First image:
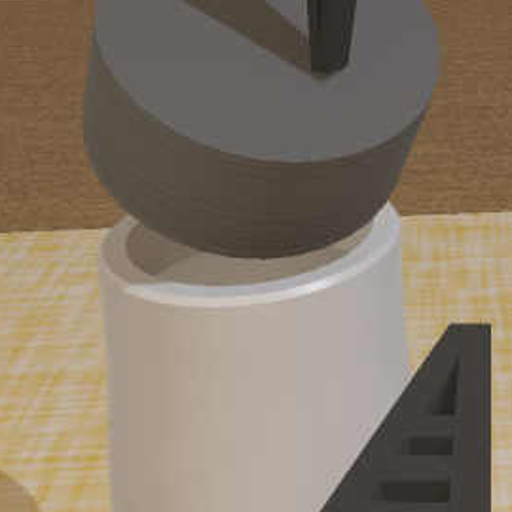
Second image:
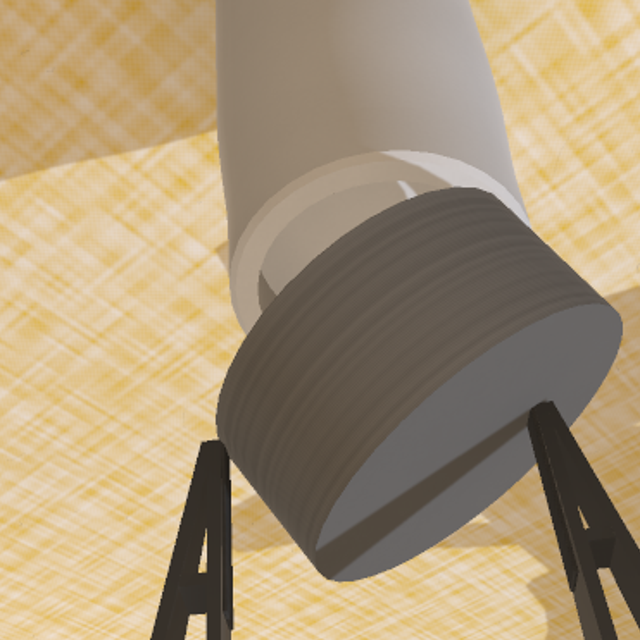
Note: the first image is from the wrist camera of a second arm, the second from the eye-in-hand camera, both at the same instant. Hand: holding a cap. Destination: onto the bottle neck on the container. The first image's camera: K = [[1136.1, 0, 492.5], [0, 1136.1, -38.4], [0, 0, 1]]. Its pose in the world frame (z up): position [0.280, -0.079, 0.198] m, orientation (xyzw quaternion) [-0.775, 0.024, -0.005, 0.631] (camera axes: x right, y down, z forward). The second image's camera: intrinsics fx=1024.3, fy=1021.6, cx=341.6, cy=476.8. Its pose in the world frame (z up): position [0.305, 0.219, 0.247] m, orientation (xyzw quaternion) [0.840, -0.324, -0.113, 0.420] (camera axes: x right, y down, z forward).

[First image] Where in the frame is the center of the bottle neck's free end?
(251, 227)

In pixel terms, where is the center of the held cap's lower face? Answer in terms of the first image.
(249, 124)

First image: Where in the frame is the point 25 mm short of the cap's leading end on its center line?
(274, 29)

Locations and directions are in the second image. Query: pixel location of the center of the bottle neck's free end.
(384, 288)

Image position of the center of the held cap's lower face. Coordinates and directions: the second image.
(369, 338)

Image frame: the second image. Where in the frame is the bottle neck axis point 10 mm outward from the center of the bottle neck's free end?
(390, 327)

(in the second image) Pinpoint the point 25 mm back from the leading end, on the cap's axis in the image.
(468, 448)

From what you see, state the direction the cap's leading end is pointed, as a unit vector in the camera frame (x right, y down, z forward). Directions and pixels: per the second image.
[-0.59, -0.72, 0.37]

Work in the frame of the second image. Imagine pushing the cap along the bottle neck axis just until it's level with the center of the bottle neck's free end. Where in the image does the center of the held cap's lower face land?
(359, 267)

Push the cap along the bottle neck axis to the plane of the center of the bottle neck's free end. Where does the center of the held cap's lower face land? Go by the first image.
(256, 212)

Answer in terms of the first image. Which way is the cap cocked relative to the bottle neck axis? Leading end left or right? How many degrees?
left, 12.0 degrees

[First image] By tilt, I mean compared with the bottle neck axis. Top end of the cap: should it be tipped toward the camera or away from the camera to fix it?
away

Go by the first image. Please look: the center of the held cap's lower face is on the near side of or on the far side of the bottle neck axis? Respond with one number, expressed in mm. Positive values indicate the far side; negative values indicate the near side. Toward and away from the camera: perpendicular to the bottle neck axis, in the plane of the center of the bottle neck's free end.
+6.6

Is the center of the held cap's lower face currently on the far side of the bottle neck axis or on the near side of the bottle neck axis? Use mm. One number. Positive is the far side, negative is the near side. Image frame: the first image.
+6.6

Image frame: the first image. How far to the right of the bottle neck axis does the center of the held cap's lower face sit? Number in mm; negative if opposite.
+0.9

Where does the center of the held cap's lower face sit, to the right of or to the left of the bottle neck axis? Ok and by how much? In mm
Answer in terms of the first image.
right, 0.9 mm

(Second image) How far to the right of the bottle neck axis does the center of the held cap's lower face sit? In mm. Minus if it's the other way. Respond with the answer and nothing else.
-3.8

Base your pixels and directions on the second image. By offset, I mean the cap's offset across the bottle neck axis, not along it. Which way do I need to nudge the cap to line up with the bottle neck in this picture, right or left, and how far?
Right, 3.8 mm
